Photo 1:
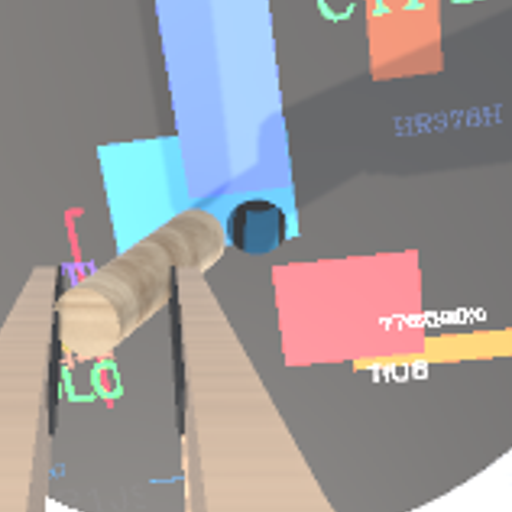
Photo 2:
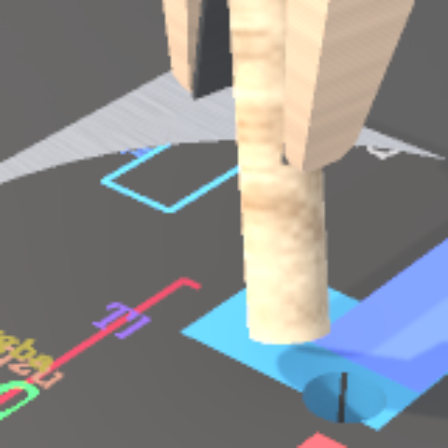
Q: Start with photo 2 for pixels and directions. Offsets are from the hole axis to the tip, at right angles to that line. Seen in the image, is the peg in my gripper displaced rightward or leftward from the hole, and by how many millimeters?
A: Leftward, 6.6 mm

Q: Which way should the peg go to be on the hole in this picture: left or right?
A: right

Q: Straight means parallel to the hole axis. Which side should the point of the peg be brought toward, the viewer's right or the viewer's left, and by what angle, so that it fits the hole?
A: The viewer's left, 6.7°

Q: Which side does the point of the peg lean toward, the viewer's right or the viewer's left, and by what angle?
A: The viewer's right, 6.7°

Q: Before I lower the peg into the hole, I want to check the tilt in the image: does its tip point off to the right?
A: Yes

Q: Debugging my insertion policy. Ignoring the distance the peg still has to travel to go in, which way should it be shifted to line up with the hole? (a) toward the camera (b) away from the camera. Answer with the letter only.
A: a

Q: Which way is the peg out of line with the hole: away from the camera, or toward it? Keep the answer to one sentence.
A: It is out of line away from the camera.

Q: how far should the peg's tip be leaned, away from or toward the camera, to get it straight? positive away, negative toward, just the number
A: +19.6°

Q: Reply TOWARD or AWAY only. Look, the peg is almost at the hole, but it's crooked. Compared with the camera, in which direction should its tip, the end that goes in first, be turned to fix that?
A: AWAY
